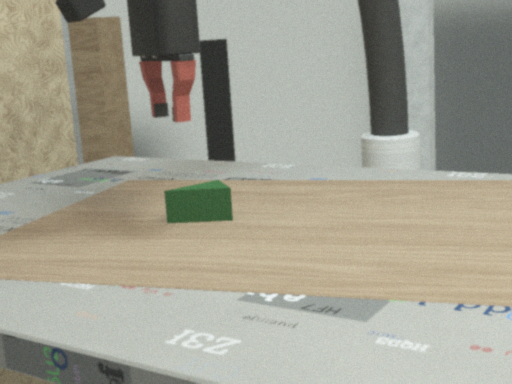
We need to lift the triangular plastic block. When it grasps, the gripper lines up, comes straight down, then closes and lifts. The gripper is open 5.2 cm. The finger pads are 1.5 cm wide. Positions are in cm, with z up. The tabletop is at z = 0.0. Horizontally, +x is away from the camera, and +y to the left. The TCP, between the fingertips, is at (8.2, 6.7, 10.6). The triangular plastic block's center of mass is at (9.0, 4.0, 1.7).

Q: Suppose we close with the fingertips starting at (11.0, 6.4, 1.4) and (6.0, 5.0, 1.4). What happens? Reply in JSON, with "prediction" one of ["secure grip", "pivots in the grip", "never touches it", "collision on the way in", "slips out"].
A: {"prediction": "secure grip"}
